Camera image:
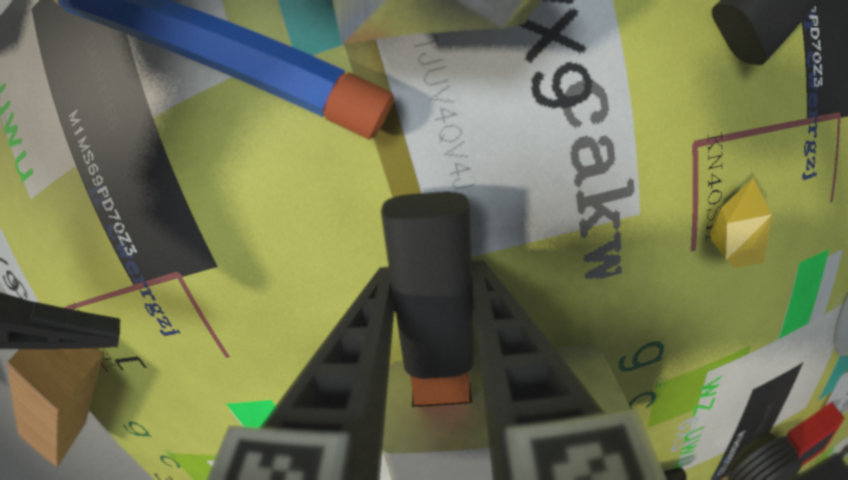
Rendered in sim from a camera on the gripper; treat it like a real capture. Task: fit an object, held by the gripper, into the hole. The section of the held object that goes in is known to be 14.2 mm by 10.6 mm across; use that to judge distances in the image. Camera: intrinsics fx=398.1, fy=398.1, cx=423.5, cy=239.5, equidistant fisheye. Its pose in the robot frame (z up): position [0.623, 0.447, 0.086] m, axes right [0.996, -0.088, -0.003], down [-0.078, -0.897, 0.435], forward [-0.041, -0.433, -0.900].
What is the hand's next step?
It's lined up and straight, so guide it straight in.
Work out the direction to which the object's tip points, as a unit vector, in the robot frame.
[0.00, -1.00, 0.00]
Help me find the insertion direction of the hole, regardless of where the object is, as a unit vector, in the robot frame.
[0.00, -1.00, 0.00]
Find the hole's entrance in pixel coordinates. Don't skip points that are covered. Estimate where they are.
(441, 388)
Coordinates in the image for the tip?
(441, 389)
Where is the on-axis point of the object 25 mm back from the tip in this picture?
(434, 316)
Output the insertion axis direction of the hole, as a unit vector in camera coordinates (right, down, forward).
[0.09, 0.90, 0.43]
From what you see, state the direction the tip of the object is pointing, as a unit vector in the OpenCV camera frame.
[0.08, 0.90, 0.43]
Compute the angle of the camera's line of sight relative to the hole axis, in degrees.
43
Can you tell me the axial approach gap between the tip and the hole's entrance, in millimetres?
0.2
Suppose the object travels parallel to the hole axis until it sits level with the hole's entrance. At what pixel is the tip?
(441, 389)
